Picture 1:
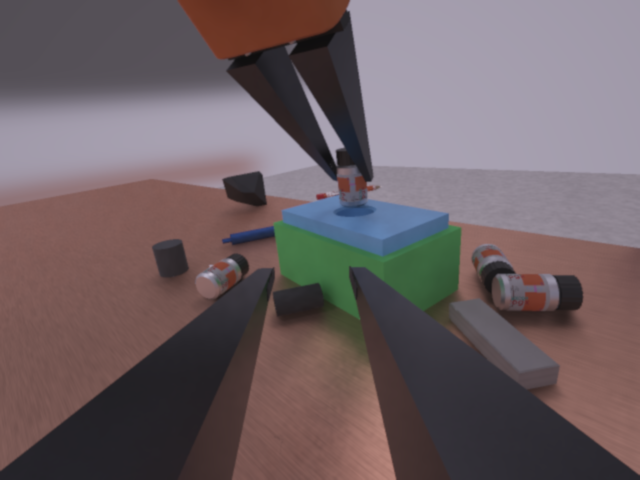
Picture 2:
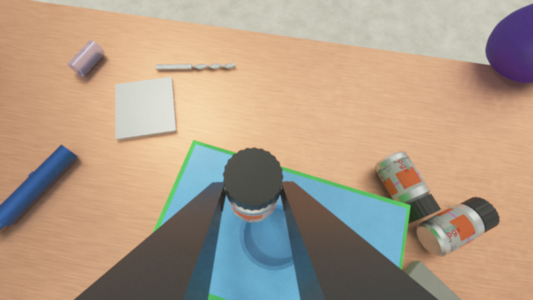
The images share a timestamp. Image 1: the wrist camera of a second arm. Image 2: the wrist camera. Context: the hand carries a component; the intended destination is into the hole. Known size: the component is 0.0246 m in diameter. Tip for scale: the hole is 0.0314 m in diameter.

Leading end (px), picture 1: (353, 203)
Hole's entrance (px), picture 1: (354, 210)
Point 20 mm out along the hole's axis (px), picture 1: (353, 186)
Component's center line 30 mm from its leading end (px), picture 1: (351, 169)
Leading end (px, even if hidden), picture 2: (253, 199)
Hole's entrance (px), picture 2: (273, 233)
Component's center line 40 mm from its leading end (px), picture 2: (253, 180)
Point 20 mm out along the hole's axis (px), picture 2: (276, 227)
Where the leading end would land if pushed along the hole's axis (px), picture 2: (253, 200)
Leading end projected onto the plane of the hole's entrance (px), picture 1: (353, 204)
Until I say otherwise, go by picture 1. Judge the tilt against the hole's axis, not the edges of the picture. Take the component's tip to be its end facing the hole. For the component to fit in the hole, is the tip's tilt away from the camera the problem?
Yes
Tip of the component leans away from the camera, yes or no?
Yes
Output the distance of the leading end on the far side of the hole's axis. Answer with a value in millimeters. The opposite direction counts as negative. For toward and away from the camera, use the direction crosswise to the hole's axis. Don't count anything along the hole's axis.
+20.6
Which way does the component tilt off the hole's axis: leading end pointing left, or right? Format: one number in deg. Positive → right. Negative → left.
+1
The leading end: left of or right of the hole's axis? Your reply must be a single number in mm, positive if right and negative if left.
-0.3
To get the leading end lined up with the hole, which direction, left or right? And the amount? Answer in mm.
Right, 0.3 mm
